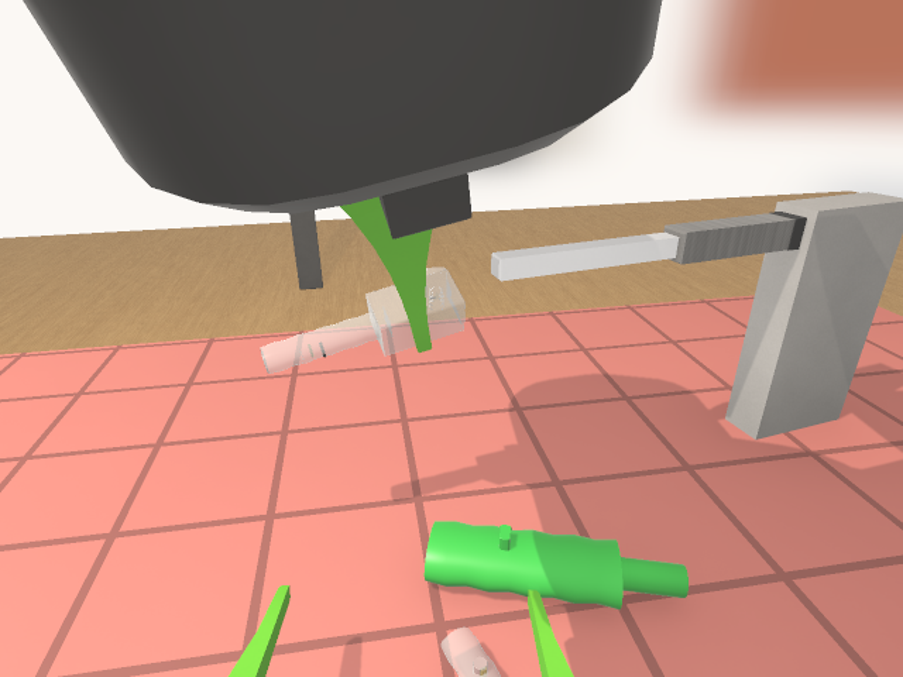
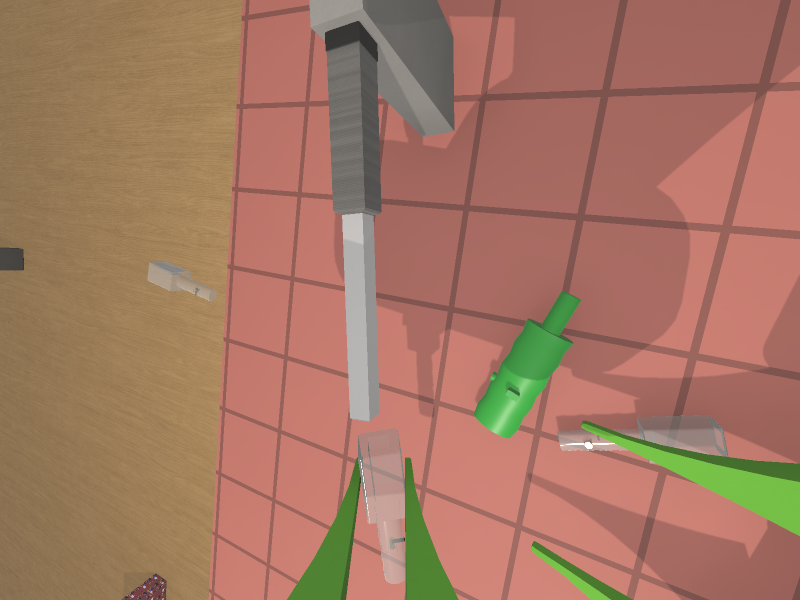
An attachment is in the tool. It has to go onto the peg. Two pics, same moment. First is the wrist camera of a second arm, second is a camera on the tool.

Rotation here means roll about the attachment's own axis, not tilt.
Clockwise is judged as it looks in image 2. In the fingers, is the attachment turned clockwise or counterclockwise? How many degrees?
counterclockwise, 6.4°

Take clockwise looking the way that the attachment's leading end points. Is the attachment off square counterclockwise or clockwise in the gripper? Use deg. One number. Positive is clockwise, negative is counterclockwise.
+6.4
